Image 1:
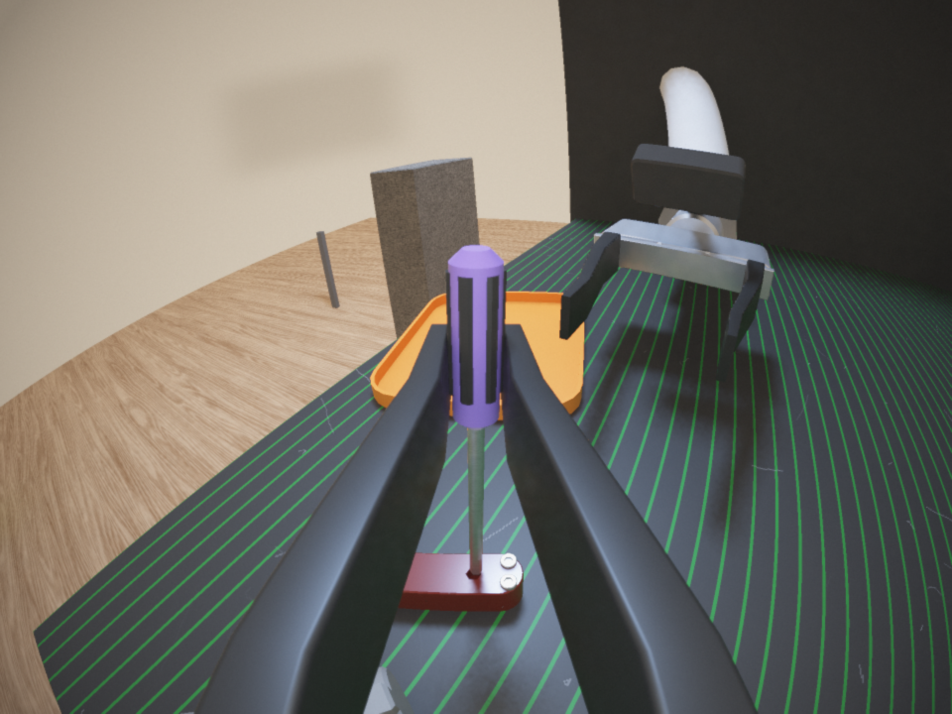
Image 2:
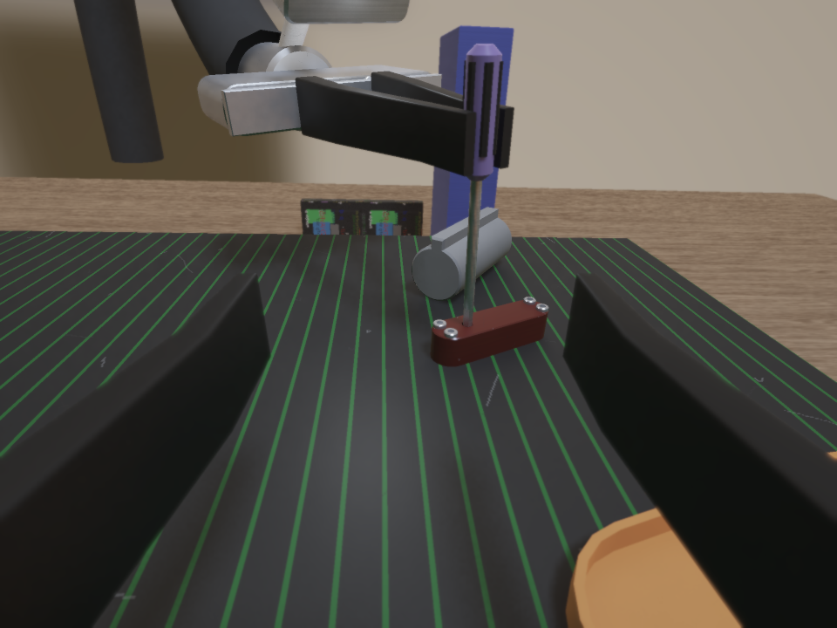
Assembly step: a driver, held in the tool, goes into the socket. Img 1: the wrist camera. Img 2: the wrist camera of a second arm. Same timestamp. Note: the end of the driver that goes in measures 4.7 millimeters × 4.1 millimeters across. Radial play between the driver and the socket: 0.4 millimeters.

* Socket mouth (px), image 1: (473, 573)
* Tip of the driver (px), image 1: (476, 570)
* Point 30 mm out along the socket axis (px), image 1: (465, 527)
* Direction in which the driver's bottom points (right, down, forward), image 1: [0.00, 0.89, 0.46]
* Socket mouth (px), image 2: (467, 323)
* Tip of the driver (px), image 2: (467, 324)
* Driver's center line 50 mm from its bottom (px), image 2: (473, 225)
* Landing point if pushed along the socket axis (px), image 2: (467, 325)
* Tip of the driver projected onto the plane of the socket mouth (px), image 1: (476, 570)
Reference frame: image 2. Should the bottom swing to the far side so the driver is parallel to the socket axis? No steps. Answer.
No
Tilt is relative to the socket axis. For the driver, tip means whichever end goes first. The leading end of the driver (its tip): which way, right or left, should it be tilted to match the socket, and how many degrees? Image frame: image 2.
Left, 2°
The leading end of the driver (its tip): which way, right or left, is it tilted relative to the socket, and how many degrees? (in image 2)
Right, 2°
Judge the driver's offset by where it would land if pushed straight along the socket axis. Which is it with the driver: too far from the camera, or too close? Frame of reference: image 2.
Too close to the camera, 2 mm.
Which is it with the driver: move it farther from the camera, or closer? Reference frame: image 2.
Move it farther from the camera, 2 mm.
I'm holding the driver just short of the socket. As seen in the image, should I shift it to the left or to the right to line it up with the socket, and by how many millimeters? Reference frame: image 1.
To the left, 1 mm
